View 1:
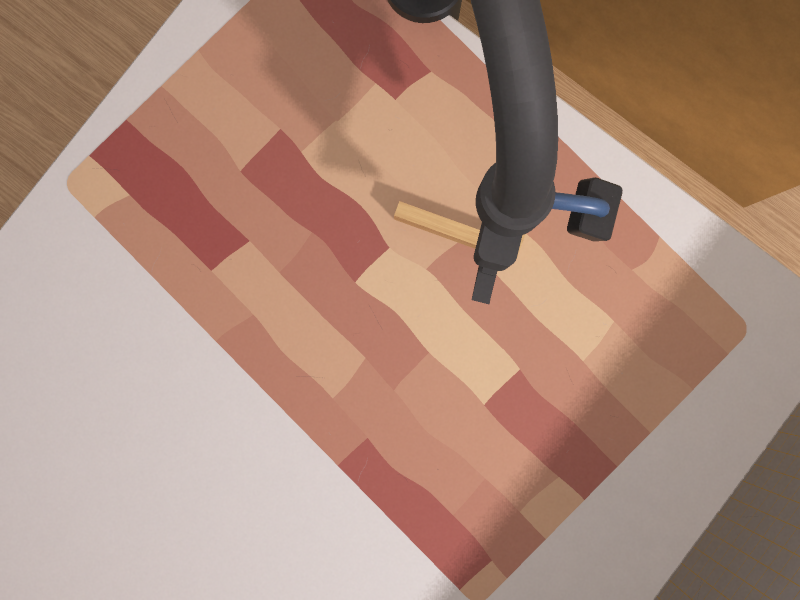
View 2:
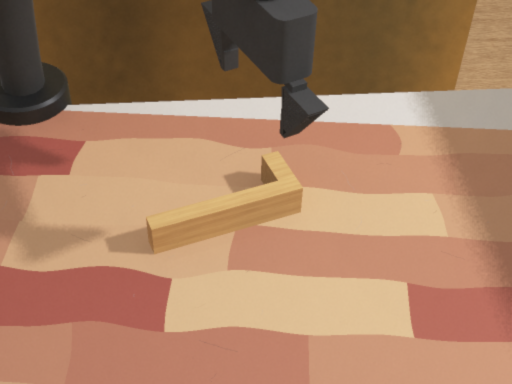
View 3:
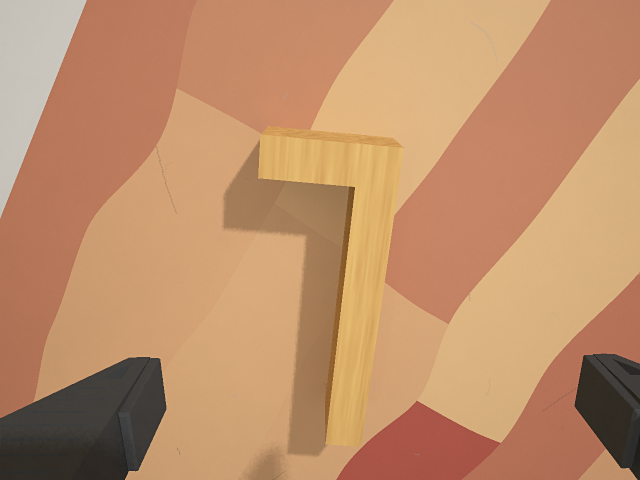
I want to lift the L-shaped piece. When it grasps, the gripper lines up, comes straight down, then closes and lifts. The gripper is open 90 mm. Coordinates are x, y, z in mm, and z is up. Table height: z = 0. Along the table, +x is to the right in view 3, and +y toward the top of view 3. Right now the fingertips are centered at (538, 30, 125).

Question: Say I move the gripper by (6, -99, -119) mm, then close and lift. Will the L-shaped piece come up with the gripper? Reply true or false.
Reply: true
